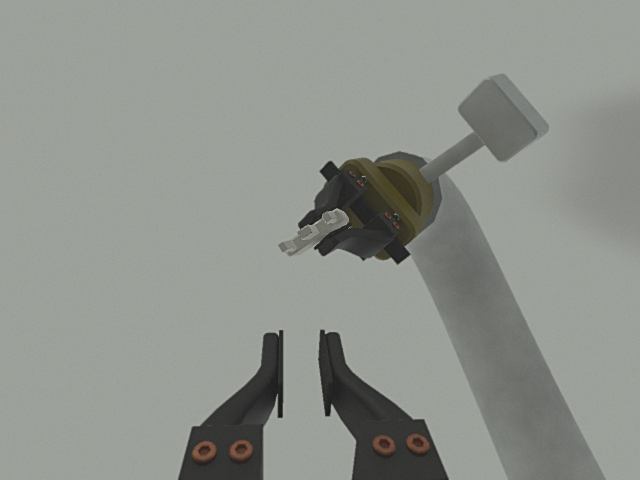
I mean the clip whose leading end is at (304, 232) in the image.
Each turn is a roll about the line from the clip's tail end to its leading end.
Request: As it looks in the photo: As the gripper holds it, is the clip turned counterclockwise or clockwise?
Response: clockwise
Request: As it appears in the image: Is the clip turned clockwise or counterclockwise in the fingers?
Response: clockwise
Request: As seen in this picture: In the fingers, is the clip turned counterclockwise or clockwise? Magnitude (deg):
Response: clockwise, 6°
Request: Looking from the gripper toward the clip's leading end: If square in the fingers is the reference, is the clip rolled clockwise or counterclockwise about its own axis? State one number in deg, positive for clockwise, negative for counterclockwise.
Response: -6
